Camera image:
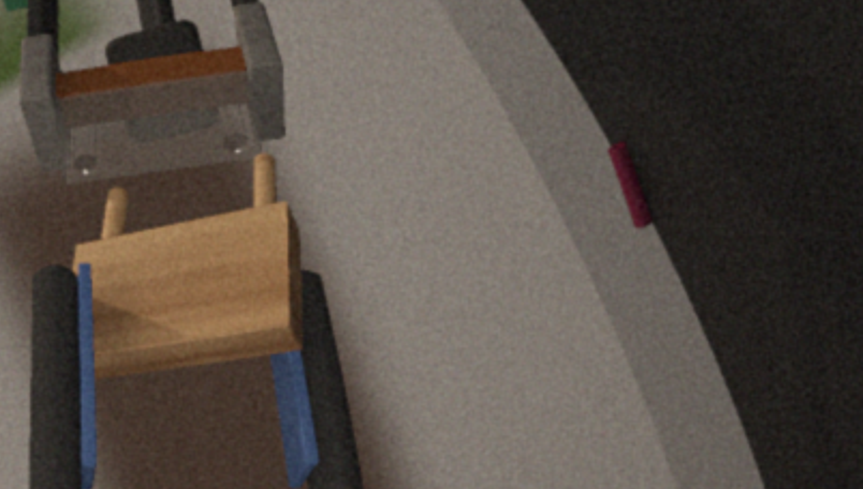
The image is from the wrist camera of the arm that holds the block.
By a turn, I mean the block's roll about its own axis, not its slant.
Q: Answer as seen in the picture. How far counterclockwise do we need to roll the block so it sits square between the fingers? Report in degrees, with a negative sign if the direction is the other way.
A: -30
